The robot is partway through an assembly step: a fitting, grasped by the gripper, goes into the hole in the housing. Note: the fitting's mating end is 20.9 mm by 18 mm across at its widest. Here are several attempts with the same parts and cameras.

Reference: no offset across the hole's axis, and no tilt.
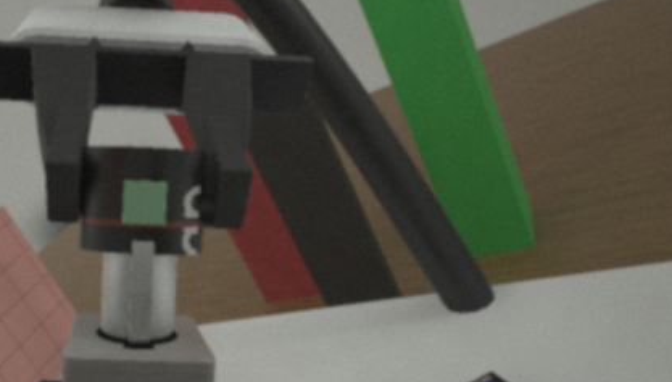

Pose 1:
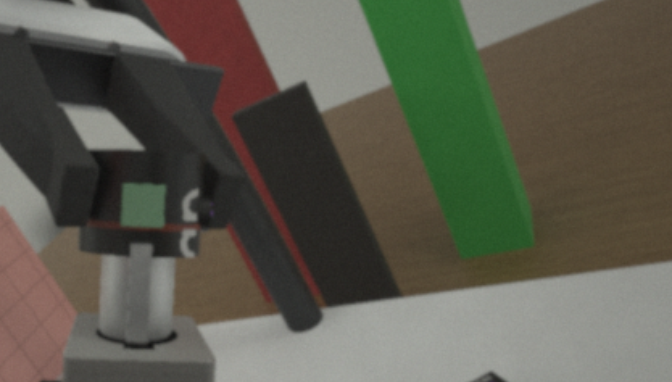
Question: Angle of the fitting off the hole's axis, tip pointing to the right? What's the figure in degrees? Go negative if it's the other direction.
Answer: 0

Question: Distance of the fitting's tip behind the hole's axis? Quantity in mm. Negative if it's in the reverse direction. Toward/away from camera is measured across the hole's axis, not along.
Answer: +1
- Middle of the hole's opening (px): (137, 333)
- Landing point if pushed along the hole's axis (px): (135, 332)
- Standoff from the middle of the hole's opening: 0 mm

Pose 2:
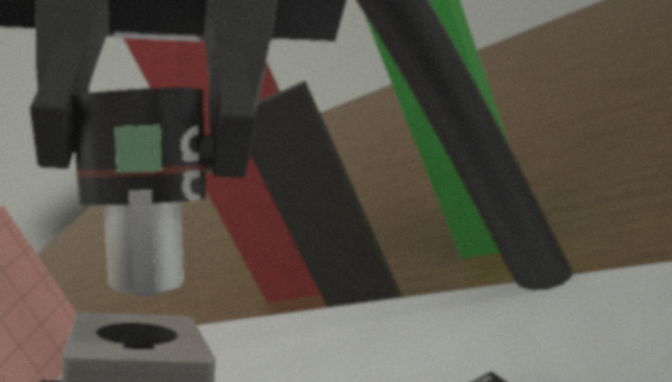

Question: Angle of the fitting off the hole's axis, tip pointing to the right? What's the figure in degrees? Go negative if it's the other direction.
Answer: +5

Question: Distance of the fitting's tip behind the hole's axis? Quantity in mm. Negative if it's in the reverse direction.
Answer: -3
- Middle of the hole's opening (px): (137, 333)
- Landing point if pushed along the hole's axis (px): (143, 337)
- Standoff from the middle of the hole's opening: 13 mm

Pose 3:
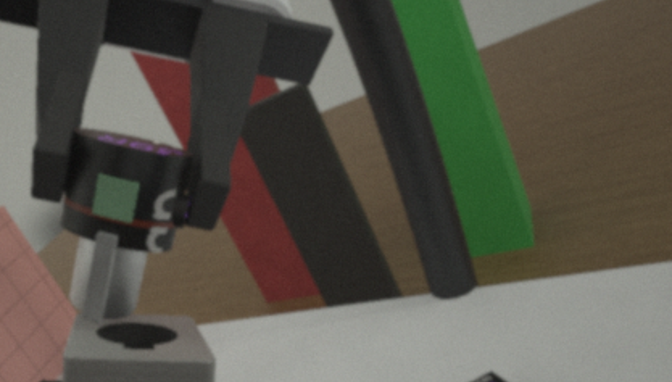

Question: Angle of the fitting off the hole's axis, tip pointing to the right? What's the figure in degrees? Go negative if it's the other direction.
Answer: -8

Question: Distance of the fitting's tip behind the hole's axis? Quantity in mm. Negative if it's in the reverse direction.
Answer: +12
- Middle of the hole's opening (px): (137, 333)
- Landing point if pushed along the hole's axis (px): (102, 319)
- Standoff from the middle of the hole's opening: 5 mm

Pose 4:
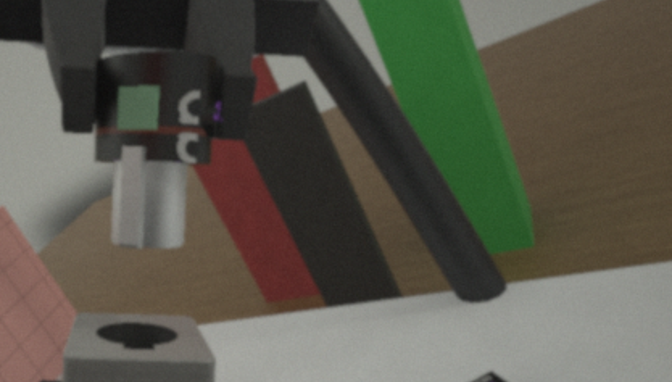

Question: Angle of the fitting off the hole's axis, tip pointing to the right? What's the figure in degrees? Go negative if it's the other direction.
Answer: 0

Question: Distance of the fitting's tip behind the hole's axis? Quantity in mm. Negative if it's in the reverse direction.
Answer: +3
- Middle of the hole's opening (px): (137, 333)
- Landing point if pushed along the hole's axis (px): (143, 329)
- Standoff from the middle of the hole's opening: 22 mm
